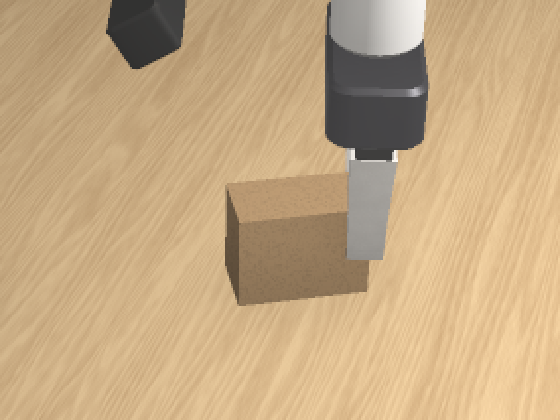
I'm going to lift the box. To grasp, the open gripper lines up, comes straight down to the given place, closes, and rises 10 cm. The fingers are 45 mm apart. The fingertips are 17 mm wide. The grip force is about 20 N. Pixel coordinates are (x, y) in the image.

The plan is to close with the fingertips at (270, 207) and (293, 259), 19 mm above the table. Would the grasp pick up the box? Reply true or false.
false
